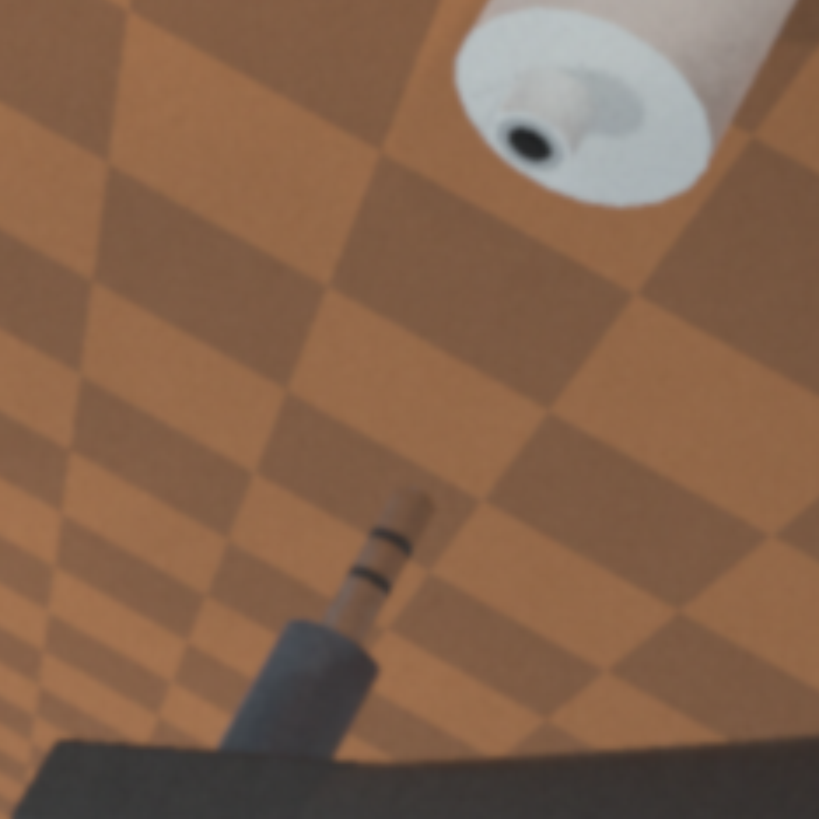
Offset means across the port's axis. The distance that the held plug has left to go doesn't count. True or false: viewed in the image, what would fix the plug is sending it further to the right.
False

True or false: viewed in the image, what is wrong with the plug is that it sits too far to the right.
True

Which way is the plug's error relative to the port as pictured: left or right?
Right

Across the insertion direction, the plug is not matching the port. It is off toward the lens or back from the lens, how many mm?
Toward the lens, 2.8 mm.
